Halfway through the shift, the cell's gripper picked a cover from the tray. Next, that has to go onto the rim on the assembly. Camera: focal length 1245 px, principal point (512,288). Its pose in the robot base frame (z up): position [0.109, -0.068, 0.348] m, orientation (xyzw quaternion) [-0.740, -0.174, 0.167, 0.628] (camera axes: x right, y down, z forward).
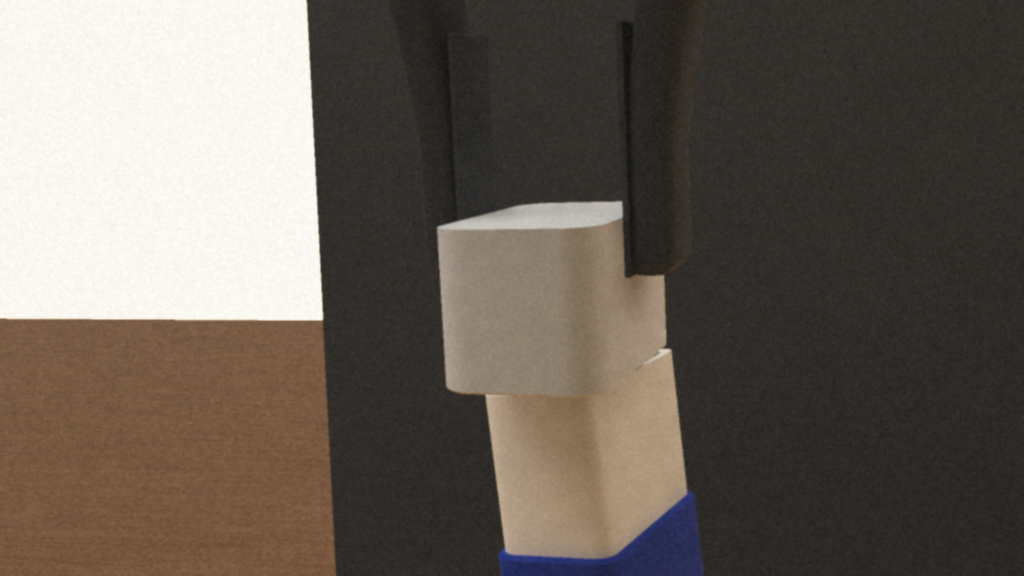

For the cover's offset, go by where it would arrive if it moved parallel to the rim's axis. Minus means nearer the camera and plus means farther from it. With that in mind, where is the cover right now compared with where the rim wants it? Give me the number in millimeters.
-14.6 mm
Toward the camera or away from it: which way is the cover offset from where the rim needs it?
Toward
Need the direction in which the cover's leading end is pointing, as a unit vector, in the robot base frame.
[0.02, 0.00, -1.00]
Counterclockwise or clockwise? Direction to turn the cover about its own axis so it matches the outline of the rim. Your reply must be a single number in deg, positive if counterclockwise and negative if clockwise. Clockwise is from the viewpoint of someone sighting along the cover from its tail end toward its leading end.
-7
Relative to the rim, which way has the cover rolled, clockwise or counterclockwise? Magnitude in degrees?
7° counterclockwise
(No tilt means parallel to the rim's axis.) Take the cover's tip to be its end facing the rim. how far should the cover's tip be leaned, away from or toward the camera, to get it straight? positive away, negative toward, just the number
-2°
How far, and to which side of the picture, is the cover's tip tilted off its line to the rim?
4° to the left
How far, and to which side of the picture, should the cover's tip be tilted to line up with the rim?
4° to the right
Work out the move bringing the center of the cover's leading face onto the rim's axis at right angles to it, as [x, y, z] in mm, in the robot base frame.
[-3.8, 14.4, -0.4]
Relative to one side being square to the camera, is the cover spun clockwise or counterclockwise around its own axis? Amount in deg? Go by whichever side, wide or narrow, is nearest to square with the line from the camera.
19° clockwise
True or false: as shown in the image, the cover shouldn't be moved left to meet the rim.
True
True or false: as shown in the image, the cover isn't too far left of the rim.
False
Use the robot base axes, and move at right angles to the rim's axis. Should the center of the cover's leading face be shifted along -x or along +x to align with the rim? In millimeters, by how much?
3.8 mm -x
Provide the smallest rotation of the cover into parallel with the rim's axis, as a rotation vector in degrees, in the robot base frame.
[0, -5, 0]
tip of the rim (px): (582,371)
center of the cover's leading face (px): (562,364)
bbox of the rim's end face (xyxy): [478, 348, 676, 397]
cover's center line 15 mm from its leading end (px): (558,265)
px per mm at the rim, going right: 6.2
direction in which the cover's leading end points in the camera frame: [0.05, 0.99, 0.14]
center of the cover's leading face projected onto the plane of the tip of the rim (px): (566,390)
